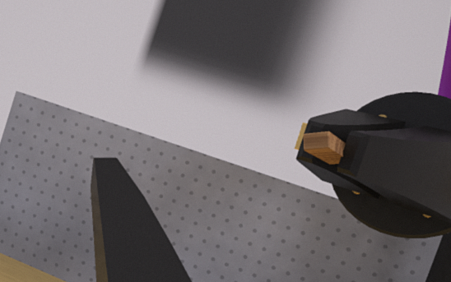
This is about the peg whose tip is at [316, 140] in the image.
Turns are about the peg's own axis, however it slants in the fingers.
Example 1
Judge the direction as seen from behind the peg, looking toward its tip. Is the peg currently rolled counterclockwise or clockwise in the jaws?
Clockwise
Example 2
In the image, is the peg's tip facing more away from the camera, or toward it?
Toward
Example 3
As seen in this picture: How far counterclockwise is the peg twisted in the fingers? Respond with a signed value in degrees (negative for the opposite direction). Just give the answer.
+22
